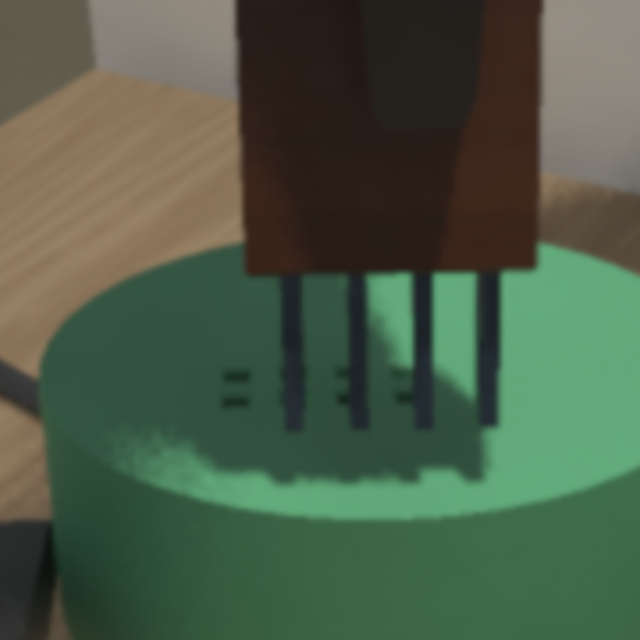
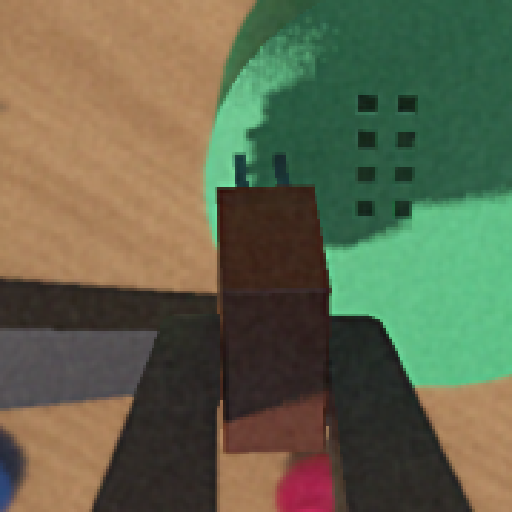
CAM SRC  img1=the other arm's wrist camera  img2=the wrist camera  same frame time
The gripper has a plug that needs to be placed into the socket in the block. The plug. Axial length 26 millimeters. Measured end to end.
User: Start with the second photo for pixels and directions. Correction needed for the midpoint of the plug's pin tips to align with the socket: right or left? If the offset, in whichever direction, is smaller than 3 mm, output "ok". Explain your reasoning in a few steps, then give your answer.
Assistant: Leading end at (259, 211), socket at (385, 158)
Gap along the axis ≈ 3.5 mm
Pushed straight in, it lands at (261, 193)
Its miss has a component of 121.9 px left
Scale that way ≈ 11.01 px/mm
Offset = 121.9 / 11.01 = 11.1 mm
Answer: right

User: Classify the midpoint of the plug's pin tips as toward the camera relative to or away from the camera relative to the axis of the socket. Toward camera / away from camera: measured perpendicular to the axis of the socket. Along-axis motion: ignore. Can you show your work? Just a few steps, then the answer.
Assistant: The second photo: leading end at (259, 211), socket at (385, 158)
The first photo: leading end at (391, 415), socket at (322, 385)
Let g be the gap along the axis, d the offset away from the second photo's camera, and s the offset to the right in the second photo
s ≈ -11.1 mm
In the second photo it looks 4.4 mm out along the axis: 0.45 g + 0.89 d + 0.08 s = 4.4
In the first photo it looks -1.7 mm out along the axis: 0.9 g - 0.02 d + 0.44 s = -1.7
Solving: g = 3.6 mm, d = 4.1 mm
Answer: away

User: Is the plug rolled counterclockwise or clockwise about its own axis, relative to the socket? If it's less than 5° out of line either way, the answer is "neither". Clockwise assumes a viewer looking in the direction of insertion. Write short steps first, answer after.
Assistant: Across its leading end, its midline runs from (233, 212) to (284, 211)
Matched to the socket, that would run from (233, 212) to (284, 210)
So it's rolled about 1° clockwise
Answer: neither

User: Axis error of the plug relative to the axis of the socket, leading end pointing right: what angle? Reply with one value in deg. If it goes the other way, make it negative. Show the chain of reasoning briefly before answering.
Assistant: Leading end at (259, 211)
20 mm back along its center line: (271, 334)
If it were straight, that would be at (244, 334)
The difference has a component of 27.5 px right
At about 12.73 px/mm, that's 27.5 / 12.73 = 2.2 mm
Its rear end leans asin(2.2 / 20) = 6° that way, so its leading end points left
Answer: -6

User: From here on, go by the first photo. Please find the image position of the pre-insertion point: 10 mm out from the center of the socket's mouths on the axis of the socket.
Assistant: (318, 231)

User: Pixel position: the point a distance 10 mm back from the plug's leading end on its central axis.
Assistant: (389, 238)

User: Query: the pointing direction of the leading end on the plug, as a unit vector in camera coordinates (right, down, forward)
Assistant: [0.02, 0.93, 0.36]

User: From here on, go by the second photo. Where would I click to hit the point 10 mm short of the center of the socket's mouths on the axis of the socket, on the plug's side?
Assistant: (386, 212)

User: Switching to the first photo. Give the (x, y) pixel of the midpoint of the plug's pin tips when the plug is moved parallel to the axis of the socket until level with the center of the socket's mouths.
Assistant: (391, 471)

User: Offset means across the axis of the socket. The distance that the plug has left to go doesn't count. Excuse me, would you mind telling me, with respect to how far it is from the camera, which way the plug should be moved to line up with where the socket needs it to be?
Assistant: Farther from the camera

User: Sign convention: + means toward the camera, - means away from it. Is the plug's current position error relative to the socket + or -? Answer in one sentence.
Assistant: The error is +.
